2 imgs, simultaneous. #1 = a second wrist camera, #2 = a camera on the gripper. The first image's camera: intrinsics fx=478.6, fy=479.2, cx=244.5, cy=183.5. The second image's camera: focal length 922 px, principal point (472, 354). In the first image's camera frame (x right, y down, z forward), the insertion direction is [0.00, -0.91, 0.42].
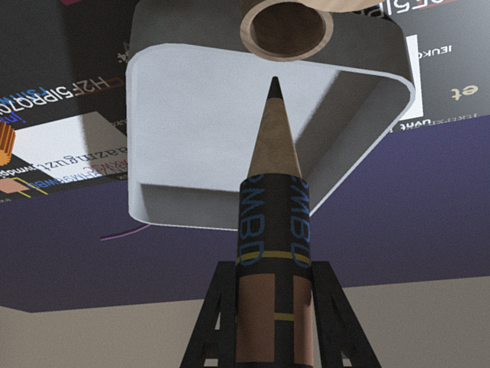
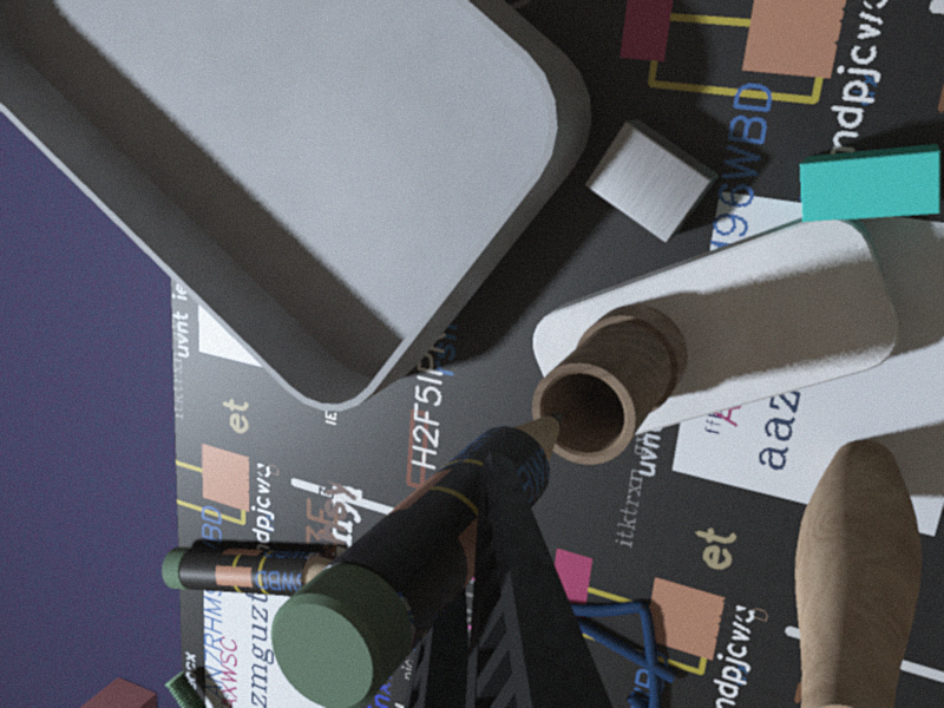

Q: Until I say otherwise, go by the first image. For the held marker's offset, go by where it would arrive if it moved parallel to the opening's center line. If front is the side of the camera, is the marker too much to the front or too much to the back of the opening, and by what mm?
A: Too much to the back, 3.0 mm.
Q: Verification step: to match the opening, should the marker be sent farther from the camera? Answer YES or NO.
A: NO
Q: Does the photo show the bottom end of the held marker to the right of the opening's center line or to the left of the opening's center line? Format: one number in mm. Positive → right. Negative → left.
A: -3.8
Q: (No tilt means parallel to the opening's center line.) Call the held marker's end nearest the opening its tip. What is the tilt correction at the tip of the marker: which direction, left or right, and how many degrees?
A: Left, 2°
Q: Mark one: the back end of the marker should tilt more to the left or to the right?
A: right
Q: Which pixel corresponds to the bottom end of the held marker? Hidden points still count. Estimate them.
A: (275, 78)
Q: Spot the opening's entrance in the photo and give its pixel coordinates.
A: (286, 31)
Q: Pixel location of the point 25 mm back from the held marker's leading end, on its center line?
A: (274, 153)
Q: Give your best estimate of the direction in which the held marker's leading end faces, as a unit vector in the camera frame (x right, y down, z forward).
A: [0.03, -0.91, 0.42]
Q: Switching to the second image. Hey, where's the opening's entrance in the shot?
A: (582, 414)
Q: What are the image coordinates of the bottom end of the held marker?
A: (559, 415)
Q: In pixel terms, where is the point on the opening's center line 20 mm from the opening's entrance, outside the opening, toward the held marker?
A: (557, 442)
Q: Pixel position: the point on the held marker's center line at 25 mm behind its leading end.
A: (525, 450)
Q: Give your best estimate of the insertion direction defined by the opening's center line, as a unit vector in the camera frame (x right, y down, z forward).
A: [0.40, -0.27, 0.87]
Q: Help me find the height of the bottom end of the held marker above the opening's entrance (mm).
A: 14.3
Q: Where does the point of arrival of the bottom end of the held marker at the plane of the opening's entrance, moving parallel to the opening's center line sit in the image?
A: (577, 396)
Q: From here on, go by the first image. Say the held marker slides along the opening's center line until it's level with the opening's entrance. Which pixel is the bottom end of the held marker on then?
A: (273, 39)
